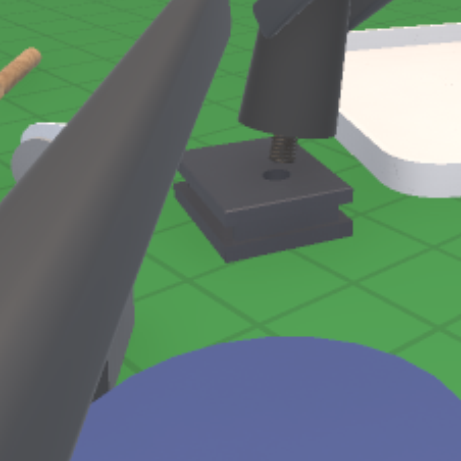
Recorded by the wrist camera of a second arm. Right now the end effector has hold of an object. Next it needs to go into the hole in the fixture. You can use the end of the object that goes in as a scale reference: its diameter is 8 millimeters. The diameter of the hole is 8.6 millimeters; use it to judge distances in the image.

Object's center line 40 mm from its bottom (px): x=304, y=26
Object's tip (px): x=281, y=160
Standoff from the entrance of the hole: 3 mm
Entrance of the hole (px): x=276, y=174
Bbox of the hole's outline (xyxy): [261, 169, 291, 180]
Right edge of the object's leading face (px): x=294, y=161

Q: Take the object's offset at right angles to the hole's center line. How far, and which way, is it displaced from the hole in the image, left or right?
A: 1 mm right

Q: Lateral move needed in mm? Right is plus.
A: -1 mm
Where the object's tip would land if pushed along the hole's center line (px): x=281, y=169

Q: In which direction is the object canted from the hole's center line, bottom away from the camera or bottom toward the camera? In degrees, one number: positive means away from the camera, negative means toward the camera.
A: -7.1

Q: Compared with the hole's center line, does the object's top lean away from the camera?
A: Yes
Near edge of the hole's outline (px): x=276, y=180

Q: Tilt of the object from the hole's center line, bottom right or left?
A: Left

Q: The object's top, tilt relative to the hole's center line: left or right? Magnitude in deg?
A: Right, 9.9°
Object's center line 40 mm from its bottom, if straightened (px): x=280, y=27

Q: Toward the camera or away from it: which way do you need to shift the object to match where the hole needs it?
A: Toward

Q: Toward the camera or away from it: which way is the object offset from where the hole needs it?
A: Away
